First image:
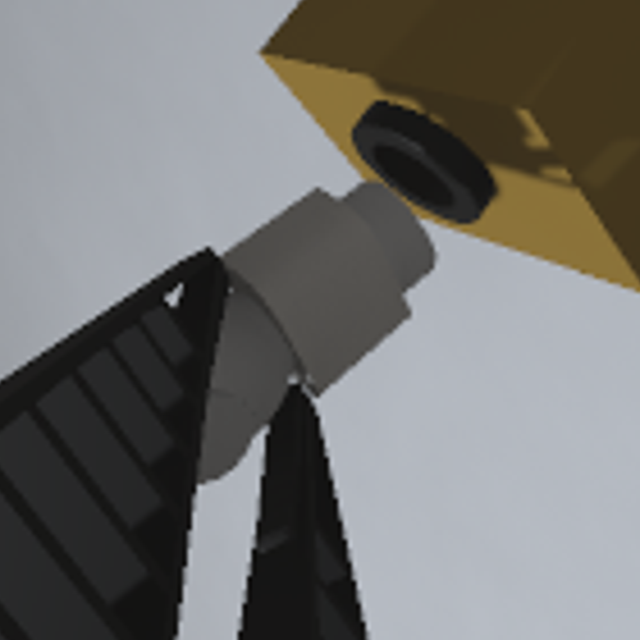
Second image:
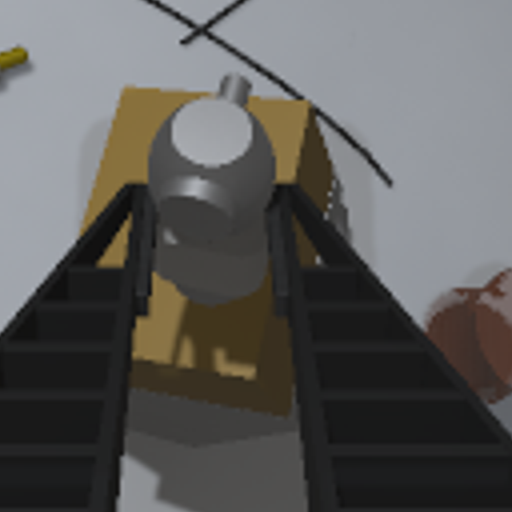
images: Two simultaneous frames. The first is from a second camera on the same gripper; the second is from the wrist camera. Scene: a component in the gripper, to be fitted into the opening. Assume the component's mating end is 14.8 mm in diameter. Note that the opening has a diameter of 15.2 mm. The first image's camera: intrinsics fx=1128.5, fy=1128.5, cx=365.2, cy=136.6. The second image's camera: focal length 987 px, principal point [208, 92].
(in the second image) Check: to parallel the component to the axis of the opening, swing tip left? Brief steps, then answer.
Tip at [211, 267]
30 mm back along its center line: [211, 180]
If it were straight, that would be at [159, 199]
The difference has a component of 49.6 px right
At about 6.49 px/mm, that's 49.6 / 6.49 = 7.6 mm
Its tail end leans asin(7.6 / 30) = 15° that way, so its tip points left
=> No
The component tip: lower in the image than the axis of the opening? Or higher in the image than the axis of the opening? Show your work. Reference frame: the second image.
Tip at [211, 267], opening at [194, 210]
Gap along the axis ≈ 12.1 mm
Pushed straight in, it lands at [227, 289]
Its miss has a component of 81.9 px toward the bottom of the picture
Scale that way ≈ 4.99 px/mm
Offset = 81.9 / 4.99 = 16.4 mm
=> Lower
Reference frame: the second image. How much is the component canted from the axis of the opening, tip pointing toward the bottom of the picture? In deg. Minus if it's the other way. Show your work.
Tip at [211, 267]
30 mm back along its center line: [211, 180]
If it were straight, that would be at [159, 199]
The difference has a component of 16.5 px toward the top of the picture
At about 6.14 px/mm, that's 16.5 / 6.14 = 2.7 mm
Its tail end leans asin(2.7 / 30) = 5° that way, so its tip points toward the bottom of the picture
=> 5
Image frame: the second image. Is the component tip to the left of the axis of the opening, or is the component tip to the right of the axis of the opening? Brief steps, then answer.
Tip at [211, 267], opening at [194, 210]
Gap along the axis ≈ 12.1 mm
Pushed straight in, it lands at [227, 289]
Its miss has a component of 33.5 px right
Scale that way ≈ 5.13 px/mm
Offset = 33.5 / 5.13 = 6.5 mm
=> Right
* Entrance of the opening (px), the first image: [413, 176]
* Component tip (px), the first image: [399, 223]
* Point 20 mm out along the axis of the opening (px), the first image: [335, 284]
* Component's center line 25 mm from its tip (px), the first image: [249, 342]
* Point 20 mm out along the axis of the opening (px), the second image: [163, 167]
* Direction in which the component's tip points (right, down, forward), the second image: [0.00, 0.58, 0.82]
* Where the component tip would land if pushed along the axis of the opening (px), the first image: [450, 153]
